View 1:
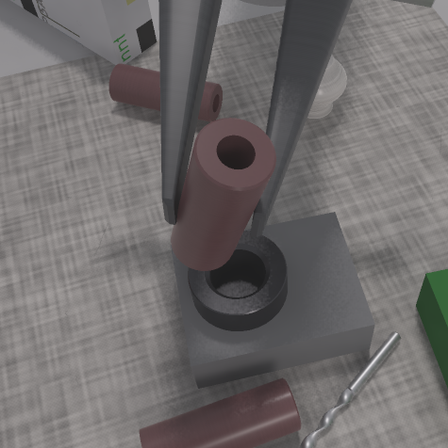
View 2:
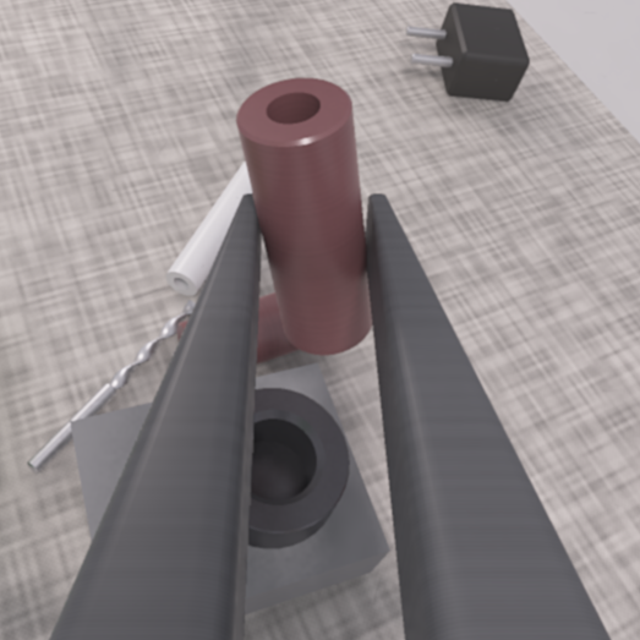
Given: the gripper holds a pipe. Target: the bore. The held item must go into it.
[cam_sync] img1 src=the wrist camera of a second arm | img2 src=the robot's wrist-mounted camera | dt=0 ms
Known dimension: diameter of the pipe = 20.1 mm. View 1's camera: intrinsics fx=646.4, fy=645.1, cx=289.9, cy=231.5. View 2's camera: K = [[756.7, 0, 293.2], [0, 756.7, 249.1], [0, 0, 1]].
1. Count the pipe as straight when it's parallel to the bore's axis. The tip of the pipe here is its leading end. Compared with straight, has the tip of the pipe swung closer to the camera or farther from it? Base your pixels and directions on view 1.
farther
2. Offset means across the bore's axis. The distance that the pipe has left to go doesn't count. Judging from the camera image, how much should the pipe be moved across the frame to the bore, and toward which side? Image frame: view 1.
9.8 mm toward the right
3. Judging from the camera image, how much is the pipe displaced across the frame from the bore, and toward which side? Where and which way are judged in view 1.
9.8 mm toward the left
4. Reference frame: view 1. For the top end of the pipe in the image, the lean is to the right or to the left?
right
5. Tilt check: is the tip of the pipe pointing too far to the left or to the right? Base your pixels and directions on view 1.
left
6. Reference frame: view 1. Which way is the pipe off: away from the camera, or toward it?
toward
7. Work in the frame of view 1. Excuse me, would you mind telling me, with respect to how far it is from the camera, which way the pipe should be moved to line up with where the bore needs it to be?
Farther from the camera
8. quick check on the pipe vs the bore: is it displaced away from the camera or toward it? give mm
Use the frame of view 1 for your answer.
toward the camera, 13.0 mm
